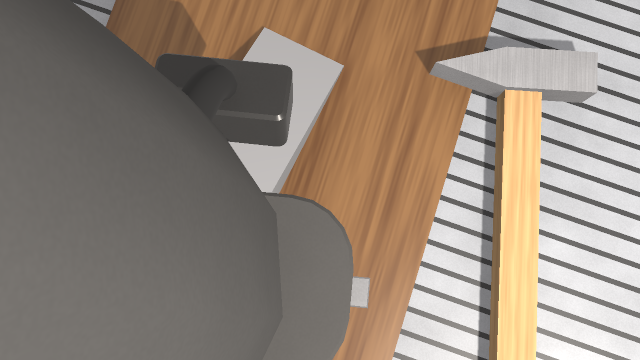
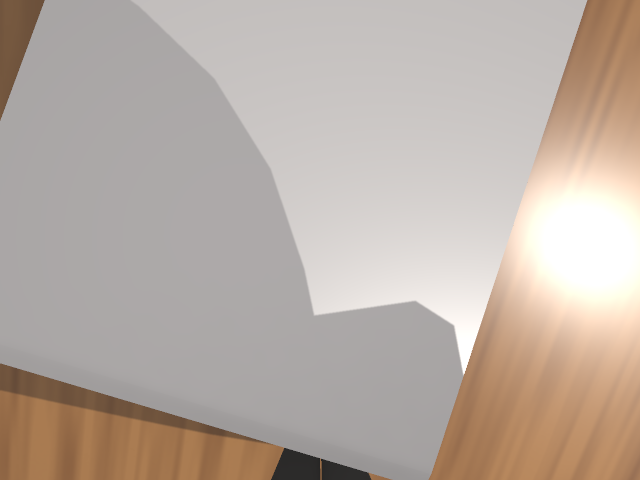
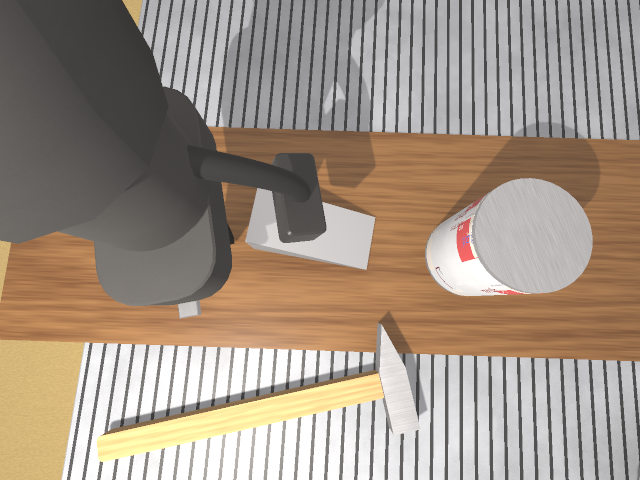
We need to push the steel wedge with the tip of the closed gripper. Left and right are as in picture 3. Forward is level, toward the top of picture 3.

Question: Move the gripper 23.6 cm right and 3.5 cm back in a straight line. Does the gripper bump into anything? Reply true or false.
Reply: true
